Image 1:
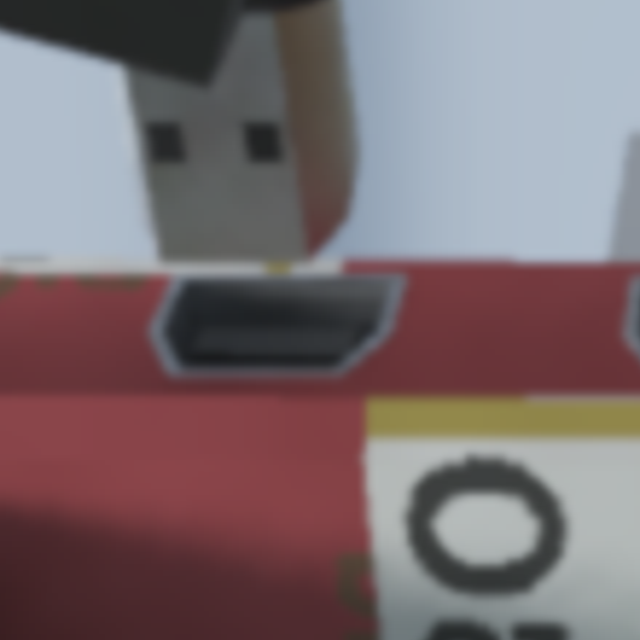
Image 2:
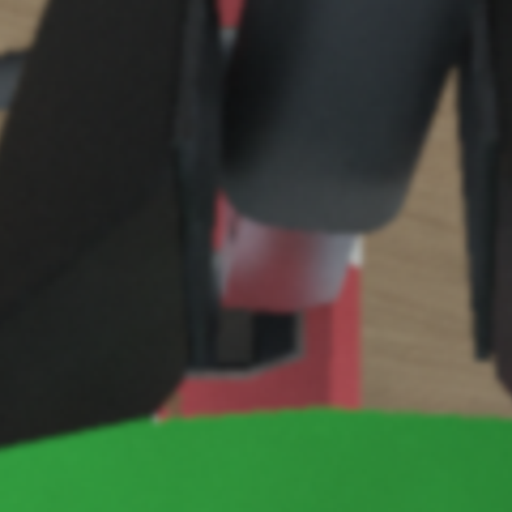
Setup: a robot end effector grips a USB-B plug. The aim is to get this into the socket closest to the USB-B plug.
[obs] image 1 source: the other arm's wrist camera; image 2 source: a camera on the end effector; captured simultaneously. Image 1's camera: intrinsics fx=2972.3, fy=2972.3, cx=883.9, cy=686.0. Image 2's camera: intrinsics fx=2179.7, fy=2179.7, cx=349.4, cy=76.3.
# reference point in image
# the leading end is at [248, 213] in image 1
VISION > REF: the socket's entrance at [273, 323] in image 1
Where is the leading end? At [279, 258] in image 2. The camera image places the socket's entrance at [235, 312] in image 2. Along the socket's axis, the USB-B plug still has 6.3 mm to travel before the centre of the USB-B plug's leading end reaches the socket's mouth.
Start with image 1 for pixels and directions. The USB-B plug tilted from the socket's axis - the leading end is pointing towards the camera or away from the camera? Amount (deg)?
11° away
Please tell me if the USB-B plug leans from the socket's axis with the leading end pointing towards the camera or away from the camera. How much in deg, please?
11° away
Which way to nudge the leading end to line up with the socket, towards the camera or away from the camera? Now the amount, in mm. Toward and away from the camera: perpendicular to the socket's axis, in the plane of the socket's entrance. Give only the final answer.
3.1 mm away
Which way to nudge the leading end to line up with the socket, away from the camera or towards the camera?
Away
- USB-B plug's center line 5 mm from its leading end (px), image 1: [230, 103]
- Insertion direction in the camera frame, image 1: [-0.01, 0.83, 0.55]
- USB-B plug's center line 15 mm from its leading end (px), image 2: [319, 120]
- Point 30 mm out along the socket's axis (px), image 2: [207, 25]
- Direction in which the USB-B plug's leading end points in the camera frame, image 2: [-0.18, 0.60, 0.78]
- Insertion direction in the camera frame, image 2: [0.01, 0.61, 0.79]
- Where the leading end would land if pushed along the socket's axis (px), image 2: [282, 310]
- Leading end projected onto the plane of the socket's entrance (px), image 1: [265, 358]
